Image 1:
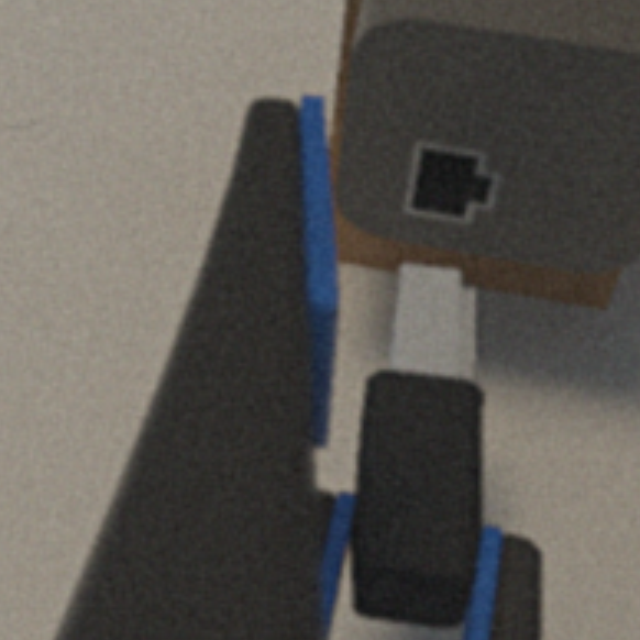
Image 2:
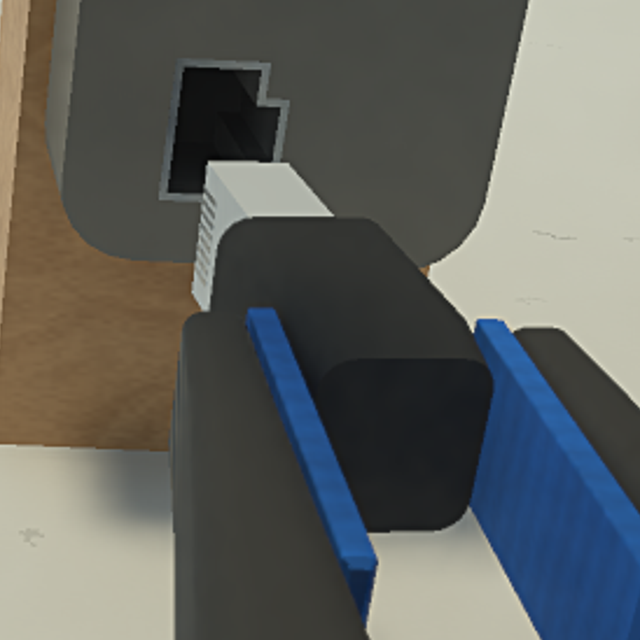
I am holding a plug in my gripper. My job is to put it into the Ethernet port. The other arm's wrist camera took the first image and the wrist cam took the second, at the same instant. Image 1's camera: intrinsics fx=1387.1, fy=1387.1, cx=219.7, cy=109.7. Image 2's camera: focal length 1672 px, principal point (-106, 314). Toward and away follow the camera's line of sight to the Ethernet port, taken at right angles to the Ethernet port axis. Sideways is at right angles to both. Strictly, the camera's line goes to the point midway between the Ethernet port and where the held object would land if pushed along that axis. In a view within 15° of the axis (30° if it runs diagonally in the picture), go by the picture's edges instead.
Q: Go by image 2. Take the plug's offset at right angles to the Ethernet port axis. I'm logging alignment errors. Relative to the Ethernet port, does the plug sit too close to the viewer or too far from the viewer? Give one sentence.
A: It sits too far from the viewer.
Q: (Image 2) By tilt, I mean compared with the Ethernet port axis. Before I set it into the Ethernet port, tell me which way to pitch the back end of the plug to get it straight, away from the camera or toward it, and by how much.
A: Toward the camera by 2°
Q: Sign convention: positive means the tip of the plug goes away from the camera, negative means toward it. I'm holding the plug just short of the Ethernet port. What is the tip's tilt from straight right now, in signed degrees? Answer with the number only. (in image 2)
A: -2
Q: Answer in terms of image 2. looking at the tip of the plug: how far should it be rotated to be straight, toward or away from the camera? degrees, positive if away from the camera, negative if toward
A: +2°
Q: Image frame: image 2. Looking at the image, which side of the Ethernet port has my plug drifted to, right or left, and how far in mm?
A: Left, 2.0 mm
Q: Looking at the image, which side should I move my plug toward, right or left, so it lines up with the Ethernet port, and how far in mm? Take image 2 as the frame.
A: Right, 2.0 mm
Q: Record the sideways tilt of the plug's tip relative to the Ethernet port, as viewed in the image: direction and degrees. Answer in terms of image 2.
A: Left, 3°
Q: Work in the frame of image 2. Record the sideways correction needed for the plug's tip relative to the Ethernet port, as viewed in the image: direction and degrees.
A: Right, 3°
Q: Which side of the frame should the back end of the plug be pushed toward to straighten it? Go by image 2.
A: Left
